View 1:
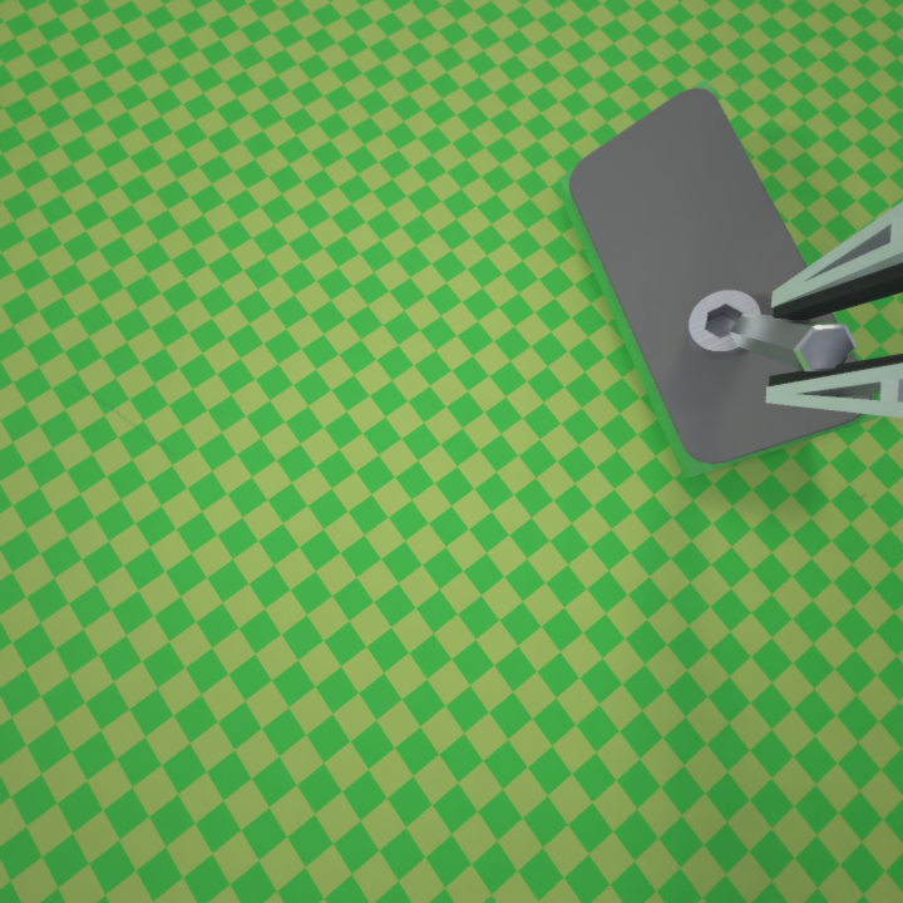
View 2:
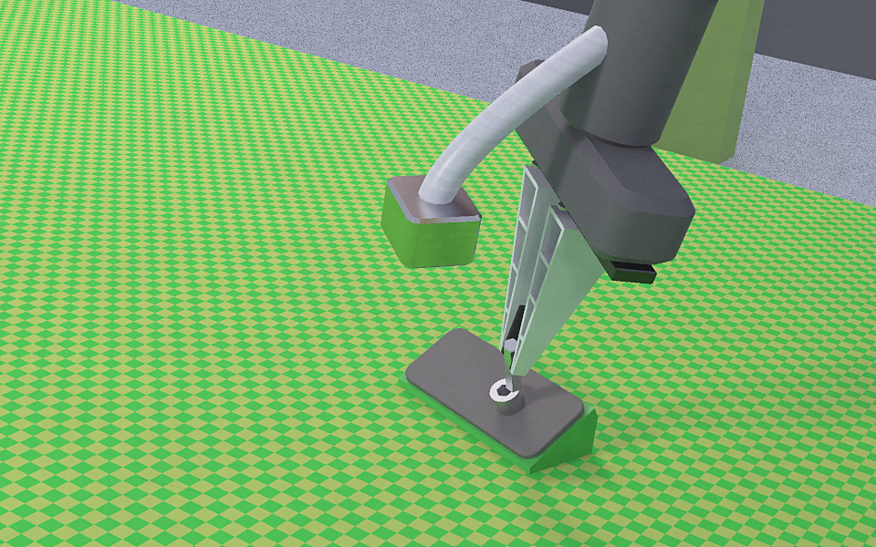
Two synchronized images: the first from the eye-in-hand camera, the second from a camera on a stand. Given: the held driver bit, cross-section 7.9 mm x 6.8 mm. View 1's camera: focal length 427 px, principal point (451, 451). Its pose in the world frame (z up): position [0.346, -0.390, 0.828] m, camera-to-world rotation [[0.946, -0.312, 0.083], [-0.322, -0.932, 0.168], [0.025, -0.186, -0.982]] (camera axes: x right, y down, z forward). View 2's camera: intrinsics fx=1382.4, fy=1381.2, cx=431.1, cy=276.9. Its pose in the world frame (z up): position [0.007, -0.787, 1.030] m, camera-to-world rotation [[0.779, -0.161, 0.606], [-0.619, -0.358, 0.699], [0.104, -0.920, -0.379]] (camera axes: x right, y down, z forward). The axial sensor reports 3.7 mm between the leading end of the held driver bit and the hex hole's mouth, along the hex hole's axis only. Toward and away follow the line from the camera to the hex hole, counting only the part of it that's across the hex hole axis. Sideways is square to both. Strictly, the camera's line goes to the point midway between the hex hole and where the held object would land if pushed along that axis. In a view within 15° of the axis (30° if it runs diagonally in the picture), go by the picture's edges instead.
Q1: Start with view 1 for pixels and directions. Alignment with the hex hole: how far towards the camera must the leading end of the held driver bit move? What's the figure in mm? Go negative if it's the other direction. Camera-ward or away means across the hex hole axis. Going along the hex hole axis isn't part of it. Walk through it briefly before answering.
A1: View 1: tip at (748, 330), hex hole at (723, 320)
View 2: tip at (513, 385), hex hole at (504, 390)
Let g be the gap along the axis, d the offset away from view 1's camera, and s the offset to the right in view 1
s ≈ 5.7 mm
In view 1 it looks -1.0 mm out along the axis: 0.27 g + 0.96 d - 0.08 s = -1.0
In view 2 it looks 0.2 mm out along the axis: 0.71 g + 0.66 d - 0.23 s = 0.2
Solving: g = 3.6 mm, d = -1.6 mm
=> -1.6
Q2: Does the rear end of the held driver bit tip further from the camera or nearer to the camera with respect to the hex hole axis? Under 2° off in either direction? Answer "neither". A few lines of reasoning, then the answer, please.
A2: Tip at (748, 330)
30 mm back along its center line: (801, 342)
If it were straight, that would be at (777, 285)
The difference has a component of 47.8 px nearer to the camera
At about 6.49 px/mm, that's 47.8 / 6.49 = 7.4 mm
Its rear end leans asin(7.4 / 30) = 14° that way, so its tip points further from the camera
=> Nearer
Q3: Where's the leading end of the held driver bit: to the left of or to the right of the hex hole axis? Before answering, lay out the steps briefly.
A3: Tip at (748, 330), hex hole at (723, 320)
Gap along the axis ≈ 3.7 mm
Pushed straight in, it lands at (745, 334)
Its miss has a component of 26.4 px to the right
Scale that way ≈ 4.64 px/mm
Offset = 26.4 / 4.64 = 5.7 mm
=> Right
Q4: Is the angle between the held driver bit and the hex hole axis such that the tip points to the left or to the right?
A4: Left
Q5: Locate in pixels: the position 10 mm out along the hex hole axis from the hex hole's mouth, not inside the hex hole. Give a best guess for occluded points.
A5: (728, 308)
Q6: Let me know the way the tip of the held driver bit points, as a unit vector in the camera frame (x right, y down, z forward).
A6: [0.32, -0.32, 0.89]
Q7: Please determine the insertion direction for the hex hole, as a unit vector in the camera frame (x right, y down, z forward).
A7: [0.46, 0.00, 0.89]
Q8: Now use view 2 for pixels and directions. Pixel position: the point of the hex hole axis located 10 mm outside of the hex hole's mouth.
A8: (498, 376)
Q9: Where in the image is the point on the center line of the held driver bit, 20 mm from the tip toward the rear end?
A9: (512, 365)
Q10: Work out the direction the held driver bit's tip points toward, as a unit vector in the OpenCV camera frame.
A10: [0.07, 0.54, 0.84]
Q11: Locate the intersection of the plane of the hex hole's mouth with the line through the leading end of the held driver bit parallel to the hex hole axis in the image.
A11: (515, 390)
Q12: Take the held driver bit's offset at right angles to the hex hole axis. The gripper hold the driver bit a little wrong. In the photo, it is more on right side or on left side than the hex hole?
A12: Right side
